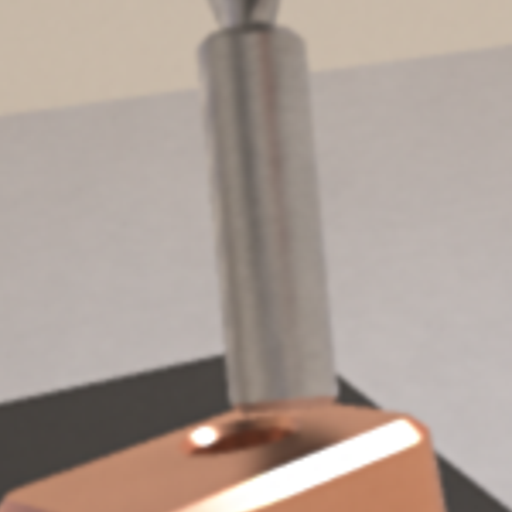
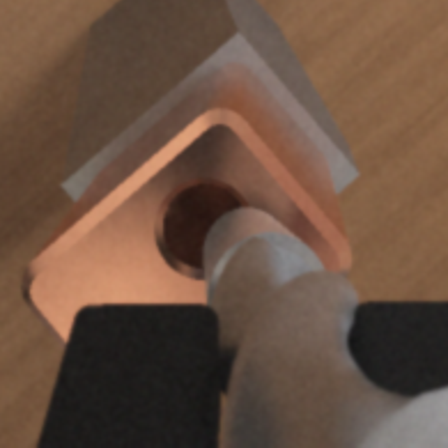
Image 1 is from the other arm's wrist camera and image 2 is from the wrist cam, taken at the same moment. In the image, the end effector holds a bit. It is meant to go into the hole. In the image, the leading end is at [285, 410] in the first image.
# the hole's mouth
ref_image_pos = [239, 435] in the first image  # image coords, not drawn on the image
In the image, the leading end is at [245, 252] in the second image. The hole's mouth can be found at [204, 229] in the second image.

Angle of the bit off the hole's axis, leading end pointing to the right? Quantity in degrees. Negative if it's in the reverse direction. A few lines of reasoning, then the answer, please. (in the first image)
Leading end at [285, 410]
30 mm back along its center line: [259, 132]
If it were straight, that would be at [224, 132]
The difference has a component of 35.3 px to the right
At about 9.5 px/mm, that's 35.3 / 9.5 = 3.7 mm
Its tail end leans asin(3.7 / 30) = 7° that way, so its leading end points to the left
So: -7
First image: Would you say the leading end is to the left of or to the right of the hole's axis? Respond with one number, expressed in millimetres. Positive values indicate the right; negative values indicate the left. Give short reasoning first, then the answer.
Leading end at [285, 410], hole at [239, 435]
Gap along the axis ≈ 2.4 mm
Pushed straight in, it lands at [289, 431]
Its miss has a component of 50.0 px to the right
Scale that way ≈ 9.03 px/mm
Offset = 50.0 / 9.03 = 5.5 mm
So: 5.5
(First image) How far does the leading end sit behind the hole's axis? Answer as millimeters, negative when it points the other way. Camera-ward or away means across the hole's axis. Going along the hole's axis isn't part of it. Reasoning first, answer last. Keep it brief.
The first image: leading end at [285, 410], hole at [239, 435]
The second image: leading end at [245, 252], hole at [204, 229]
Let g be the gap along the axis, d the offset away from the first image's camera, and s the offset to the right in the first image
s ≈ 5.5 mm
In the first image it looks 1.5 mm out along the axis: 0.97 g + 0.24 d = 1.5
In the second image it looks 1.7 mm out along the axis: 0.33 g - 0.88 d - 0.35 s = 1.7
Solving: g = 2.3 mm, d = -3.2 mm
So: -3.2
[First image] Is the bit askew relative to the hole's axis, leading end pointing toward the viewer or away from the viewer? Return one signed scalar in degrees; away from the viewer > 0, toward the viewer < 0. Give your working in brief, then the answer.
If it were straight, the bit would be seen about 77° from end-on
It's seen about 90° from end-on
Its tail end leans 90 - 77 = 13° away from the viewer, so its leading end points toward the viewer
So: -13
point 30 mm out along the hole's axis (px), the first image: [177, 164]
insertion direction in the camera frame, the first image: [0.18, 0.93, 0.33]
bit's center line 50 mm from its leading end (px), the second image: [281, 321]
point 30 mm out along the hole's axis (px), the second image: [181, 326]
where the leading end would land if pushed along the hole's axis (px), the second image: [245, 245]
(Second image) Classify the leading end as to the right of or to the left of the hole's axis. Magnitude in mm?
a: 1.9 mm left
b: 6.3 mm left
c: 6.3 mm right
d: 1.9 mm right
c
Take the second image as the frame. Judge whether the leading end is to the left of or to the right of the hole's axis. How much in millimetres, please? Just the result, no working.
right, 6.3 mm
